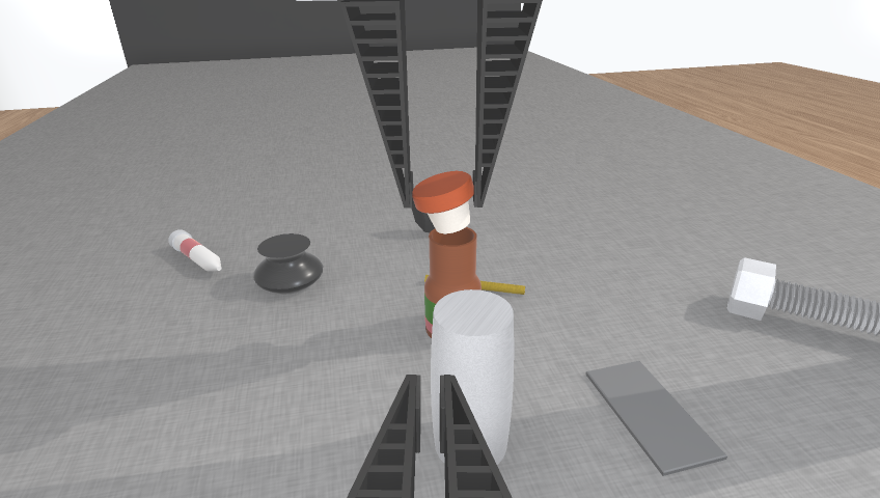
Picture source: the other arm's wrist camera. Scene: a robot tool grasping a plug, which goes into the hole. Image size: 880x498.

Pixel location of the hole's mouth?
(452, 235)
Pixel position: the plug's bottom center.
(453, 224)
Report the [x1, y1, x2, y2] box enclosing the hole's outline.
[431, 226, 474, 245]
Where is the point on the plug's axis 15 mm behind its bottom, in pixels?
(445, 200)
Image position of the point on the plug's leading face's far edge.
(453, 216)
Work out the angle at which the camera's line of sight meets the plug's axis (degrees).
65°
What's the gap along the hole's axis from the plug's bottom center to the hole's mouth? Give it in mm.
9.9 mm
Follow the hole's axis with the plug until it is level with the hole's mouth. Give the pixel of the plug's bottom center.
(453, 240)
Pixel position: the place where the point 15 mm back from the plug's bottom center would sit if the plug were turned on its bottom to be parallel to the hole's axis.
(453, 199)
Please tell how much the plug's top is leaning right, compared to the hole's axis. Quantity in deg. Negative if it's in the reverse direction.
-15
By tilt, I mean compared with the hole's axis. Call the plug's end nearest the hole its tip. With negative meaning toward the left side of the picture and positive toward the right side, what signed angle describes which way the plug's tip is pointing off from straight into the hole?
+15°
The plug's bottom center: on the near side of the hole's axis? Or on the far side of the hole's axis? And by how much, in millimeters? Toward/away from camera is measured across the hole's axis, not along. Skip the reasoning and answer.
near side, 6.3 mm
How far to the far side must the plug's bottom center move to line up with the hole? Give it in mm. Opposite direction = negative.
6.3
